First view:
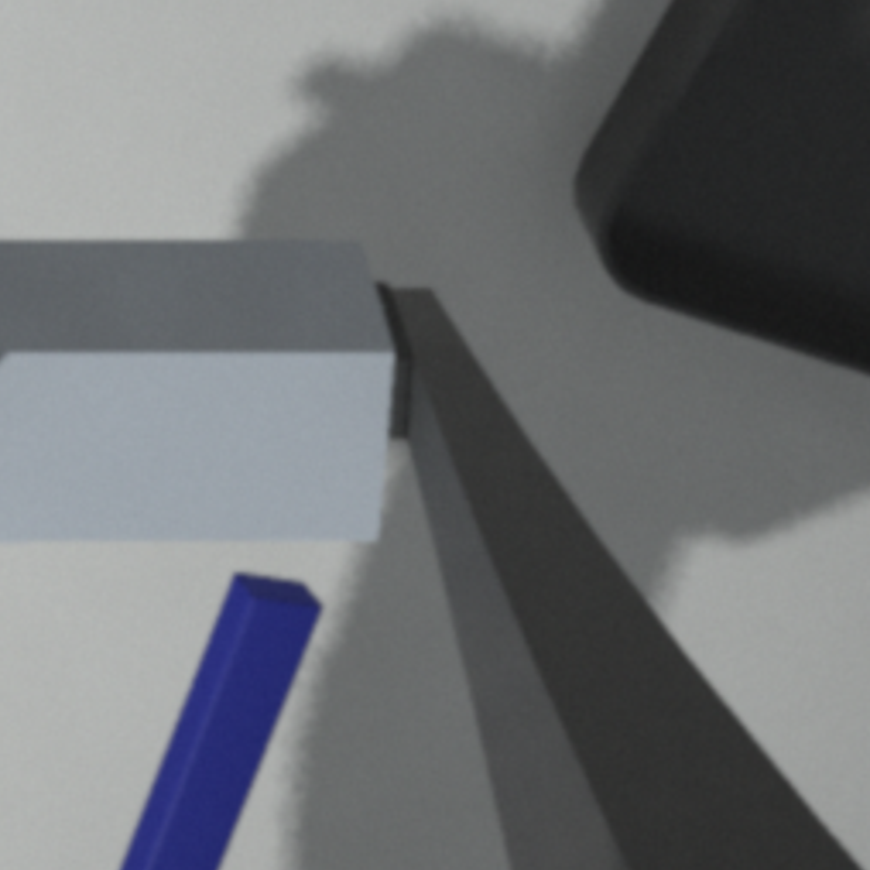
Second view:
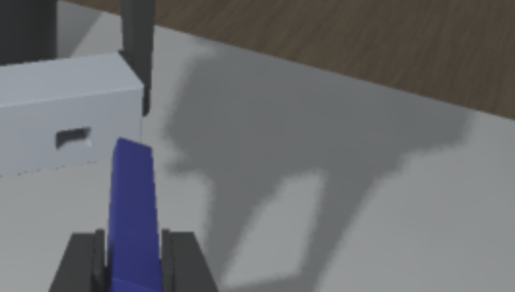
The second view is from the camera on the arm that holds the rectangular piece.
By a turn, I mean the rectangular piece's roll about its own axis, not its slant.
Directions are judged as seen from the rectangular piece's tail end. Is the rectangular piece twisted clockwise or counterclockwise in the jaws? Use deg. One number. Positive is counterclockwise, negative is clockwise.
-19
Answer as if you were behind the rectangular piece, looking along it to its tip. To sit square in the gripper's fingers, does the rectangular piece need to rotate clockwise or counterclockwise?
counterclockwise
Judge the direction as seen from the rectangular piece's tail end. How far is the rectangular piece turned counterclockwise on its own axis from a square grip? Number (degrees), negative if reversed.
-19
